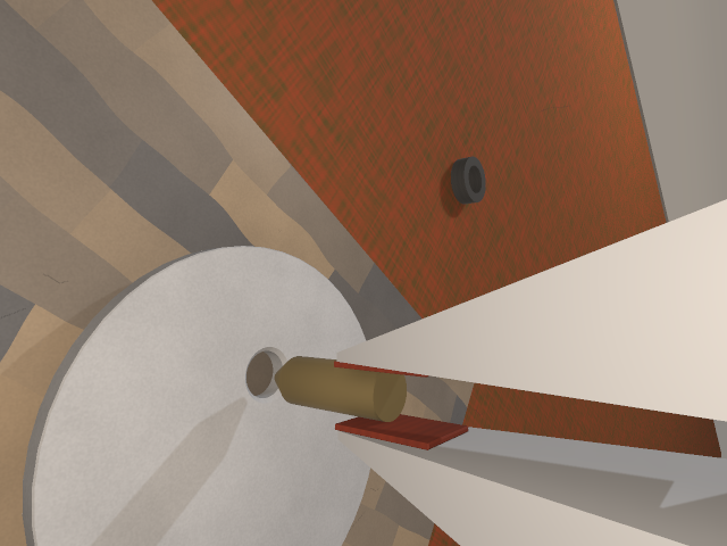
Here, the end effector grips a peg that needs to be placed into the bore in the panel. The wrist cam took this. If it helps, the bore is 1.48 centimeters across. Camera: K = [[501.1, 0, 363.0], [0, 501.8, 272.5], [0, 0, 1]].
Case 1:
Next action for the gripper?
Shift the peg 1.2 mm further from the camera. Then slide it straight in.

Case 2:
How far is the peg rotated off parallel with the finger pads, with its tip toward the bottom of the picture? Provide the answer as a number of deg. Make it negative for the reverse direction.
0.0

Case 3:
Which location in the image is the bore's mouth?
(268, 374)

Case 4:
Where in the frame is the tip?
(278, 377)

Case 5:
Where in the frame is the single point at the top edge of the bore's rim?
(272, 351)

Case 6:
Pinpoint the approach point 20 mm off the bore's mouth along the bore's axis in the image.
(312, 381)

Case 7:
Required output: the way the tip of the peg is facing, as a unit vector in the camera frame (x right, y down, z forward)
[-0.76, 0.04, 0.64]

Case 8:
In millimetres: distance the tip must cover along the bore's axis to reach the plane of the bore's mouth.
6.6 mm

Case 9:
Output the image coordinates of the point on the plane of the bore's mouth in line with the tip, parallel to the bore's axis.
(265, 375)

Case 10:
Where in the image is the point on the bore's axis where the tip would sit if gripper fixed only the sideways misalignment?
(281, 376)

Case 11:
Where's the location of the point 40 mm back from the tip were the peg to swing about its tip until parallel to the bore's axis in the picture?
(382, 392)
